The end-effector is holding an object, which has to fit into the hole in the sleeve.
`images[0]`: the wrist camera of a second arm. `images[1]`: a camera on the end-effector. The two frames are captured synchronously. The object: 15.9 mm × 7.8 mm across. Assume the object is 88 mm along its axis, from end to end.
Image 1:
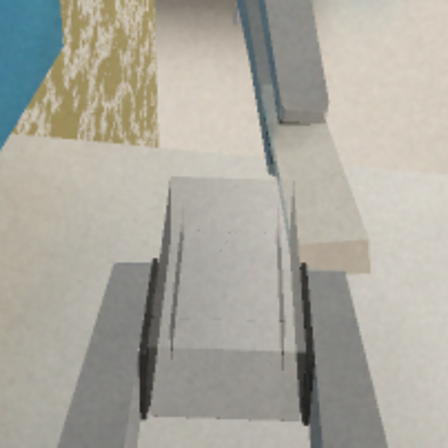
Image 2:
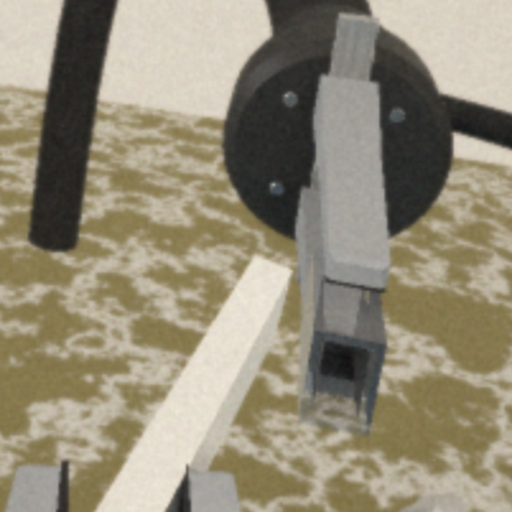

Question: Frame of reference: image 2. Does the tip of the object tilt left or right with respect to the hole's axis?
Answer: Right

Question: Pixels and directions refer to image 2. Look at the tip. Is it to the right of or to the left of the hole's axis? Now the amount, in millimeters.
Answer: Left, 16 mm

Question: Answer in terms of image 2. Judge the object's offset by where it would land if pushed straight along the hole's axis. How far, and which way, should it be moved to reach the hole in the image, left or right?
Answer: 16 mm right

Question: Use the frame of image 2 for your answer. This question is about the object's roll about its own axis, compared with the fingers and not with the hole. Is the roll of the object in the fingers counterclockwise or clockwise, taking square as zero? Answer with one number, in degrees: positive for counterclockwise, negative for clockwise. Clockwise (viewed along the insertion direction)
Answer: -9

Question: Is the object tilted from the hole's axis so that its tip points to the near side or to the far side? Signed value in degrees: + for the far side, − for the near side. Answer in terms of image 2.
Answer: -1

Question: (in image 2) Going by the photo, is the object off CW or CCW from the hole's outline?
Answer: It's off 5° CW.

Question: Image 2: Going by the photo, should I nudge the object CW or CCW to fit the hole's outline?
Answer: Nudge it 5° CCW.

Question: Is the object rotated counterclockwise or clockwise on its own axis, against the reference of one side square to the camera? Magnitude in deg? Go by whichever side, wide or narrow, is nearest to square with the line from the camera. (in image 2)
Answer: Counterclockwise, 12°

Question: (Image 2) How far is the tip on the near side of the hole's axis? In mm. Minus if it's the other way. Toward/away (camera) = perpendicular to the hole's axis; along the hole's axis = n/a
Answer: 24
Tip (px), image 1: (331, 259)
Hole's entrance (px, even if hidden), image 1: (231, 209)
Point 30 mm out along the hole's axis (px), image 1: (233, 113)
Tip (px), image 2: (265, 295)
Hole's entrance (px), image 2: (341, 384)
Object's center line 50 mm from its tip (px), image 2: (173, 459)
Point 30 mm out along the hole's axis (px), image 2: (346, 485)
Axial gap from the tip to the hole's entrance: 7 mm
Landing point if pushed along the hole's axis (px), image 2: (266, 279)
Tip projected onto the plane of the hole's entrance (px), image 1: (334, 285)
